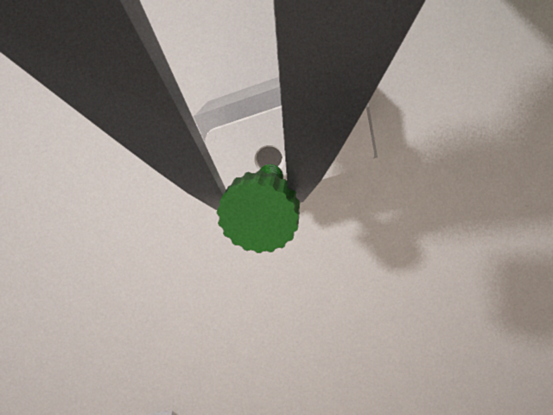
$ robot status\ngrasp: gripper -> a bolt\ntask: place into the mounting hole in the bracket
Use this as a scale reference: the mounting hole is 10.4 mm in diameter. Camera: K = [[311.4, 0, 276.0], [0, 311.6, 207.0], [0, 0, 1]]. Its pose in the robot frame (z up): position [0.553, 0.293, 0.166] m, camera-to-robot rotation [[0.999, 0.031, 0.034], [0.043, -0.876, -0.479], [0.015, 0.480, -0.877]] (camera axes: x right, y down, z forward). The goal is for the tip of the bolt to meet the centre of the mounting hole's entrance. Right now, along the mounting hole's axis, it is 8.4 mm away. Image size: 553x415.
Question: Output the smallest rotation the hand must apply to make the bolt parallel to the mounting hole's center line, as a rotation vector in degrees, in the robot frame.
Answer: [-2, 7, 0]
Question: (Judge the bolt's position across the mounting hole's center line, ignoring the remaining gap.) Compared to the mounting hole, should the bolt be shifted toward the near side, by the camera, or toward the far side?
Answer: Toward the near side, 3 mm.
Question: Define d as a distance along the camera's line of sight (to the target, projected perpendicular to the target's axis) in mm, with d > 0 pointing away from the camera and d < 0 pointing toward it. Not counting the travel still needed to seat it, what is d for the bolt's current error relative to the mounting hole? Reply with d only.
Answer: 3
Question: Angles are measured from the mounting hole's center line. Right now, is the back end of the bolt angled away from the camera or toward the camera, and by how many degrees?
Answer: Away from the camera, 2 degrees
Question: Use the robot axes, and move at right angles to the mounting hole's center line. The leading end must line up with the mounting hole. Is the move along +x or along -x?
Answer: -x
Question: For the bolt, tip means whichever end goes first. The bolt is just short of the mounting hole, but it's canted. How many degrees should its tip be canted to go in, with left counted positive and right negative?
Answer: +7°
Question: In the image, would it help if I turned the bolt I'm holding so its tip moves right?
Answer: No
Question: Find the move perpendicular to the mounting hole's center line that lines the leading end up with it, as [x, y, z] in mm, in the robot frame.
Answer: [-0.7, 3.2, 0.0]
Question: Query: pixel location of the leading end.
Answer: (270, 175)
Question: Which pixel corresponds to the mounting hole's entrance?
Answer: (269, 159)
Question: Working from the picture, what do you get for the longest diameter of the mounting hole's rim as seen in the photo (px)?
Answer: 27 px
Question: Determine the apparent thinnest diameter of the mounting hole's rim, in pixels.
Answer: 25 px
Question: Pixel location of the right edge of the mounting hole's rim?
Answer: (282, 159)
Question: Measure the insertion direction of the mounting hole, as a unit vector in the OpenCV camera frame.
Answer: [-0.02, -0.48, 0.88]
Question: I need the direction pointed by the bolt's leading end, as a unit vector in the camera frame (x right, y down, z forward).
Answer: [0.11, -0.50, 0.86]
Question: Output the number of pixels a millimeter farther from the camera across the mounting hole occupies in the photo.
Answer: 2.4
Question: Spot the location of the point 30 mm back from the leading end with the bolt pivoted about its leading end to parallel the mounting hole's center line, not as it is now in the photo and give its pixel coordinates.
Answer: (270, 216)
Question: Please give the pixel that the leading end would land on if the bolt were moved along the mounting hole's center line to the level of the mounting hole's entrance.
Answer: (270, 167)
